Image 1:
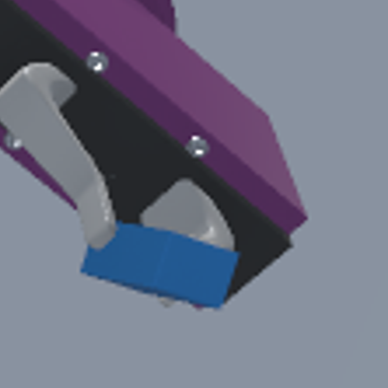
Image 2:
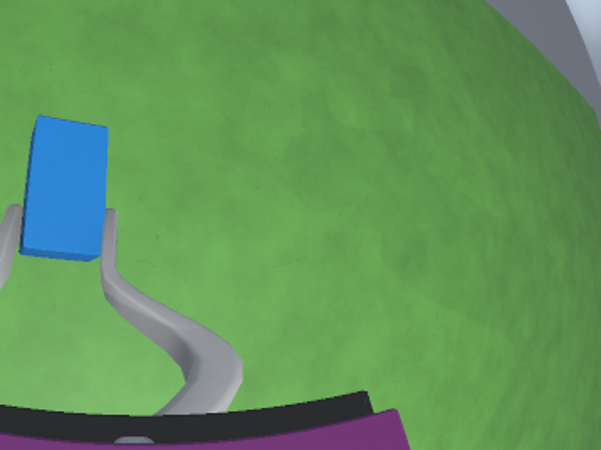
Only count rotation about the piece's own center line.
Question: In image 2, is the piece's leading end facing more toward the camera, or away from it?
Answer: Away

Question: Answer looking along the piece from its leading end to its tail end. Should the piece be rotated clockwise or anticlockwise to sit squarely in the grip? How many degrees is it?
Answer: Clockwise, 18.6°

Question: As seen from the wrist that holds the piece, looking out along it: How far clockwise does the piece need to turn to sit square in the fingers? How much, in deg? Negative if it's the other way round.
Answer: -18.6

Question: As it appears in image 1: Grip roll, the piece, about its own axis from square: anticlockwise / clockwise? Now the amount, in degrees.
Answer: Anticlockwise, 18.6°
